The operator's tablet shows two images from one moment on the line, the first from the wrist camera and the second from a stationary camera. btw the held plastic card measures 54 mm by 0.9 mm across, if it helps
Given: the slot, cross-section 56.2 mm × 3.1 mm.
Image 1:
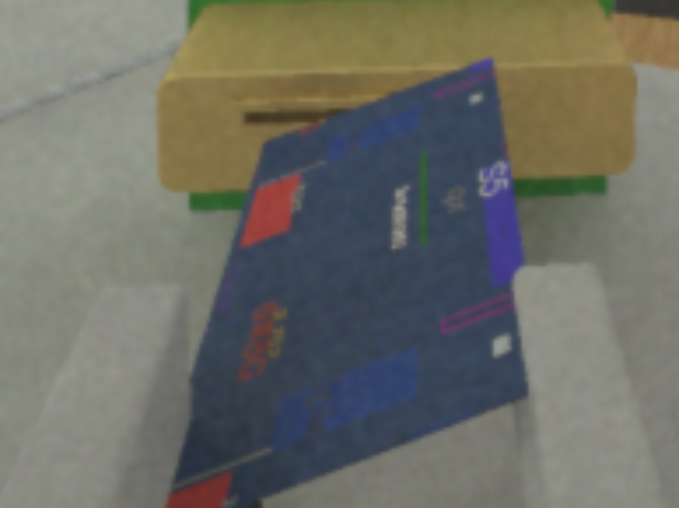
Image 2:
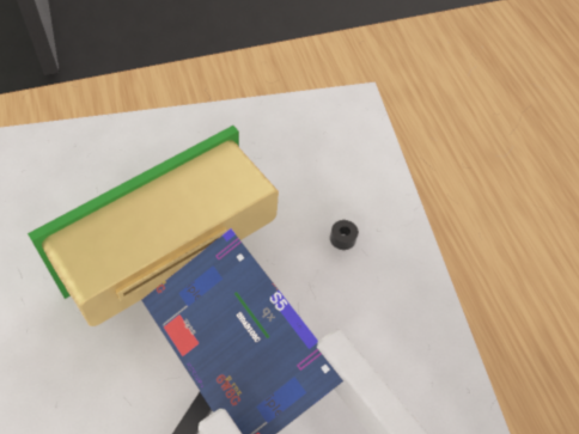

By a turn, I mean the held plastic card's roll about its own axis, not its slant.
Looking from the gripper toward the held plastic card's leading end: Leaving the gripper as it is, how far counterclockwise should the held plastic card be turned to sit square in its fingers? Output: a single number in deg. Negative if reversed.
-20
